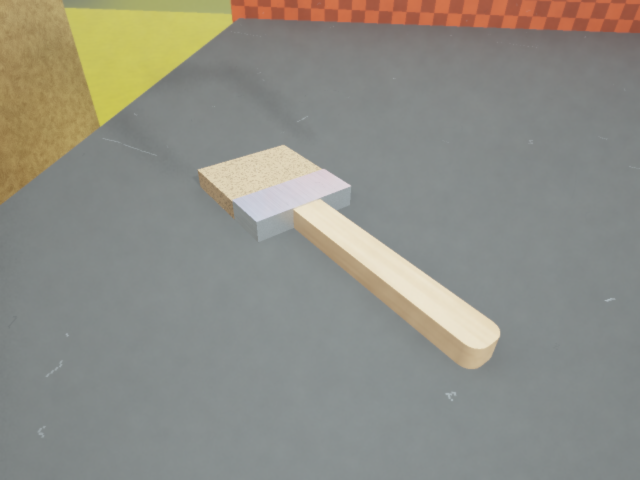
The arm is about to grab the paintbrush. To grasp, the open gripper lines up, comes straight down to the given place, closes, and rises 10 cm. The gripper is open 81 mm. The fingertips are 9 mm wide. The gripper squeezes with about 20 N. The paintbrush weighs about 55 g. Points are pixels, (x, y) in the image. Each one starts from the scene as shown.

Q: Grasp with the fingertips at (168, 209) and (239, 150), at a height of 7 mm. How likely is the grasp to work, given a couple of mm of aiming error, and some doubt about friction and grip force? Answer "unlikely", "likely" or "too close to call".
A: unlikely

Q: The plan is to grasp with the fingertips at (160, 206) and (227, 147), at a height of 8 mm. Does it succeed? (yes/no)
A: no

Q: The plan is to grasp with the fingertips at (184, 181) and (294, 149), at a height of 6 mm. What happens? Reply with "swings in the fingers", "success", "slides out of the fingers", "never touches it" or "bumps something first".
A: success

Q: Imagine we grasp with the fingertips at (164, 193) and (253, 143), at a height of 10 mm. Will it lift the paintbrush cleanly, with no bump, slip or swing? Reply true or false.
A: false

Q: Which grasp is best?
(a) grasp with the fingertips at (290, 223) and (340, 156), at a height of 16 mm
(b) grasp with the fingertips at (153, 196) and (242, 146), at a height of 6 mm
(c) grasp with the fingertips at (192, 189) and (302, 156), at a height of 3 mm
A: (c)

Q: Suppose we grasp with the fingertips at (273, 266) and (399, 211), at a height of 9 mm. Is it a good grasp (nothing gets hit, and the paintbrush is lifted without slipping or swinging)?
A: Yes.

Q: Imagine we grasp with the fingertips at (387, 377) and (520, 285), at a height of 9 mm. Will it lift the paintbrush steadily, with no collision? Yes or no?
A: Yes

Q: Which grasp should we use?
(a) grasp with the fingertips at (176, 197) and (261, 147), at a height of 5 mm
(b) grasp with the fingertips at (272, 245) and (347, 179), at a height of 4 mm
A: (b)

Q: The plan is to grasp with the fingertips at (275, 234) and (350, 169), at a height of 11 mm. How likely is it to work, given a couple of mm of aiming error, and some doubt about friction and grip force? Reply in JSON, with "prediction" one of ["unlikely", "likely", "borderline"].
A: {"prediction": "borderline"}
